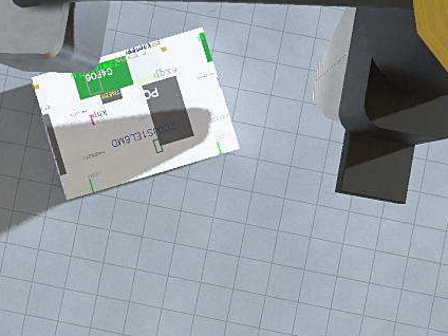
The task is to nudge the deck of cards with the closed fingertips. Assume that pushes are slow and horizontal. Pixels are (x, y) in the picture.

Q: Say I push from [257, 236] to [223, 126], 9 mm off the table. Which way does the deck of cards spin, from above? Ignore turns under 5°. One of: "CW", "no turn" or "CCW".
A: CCW
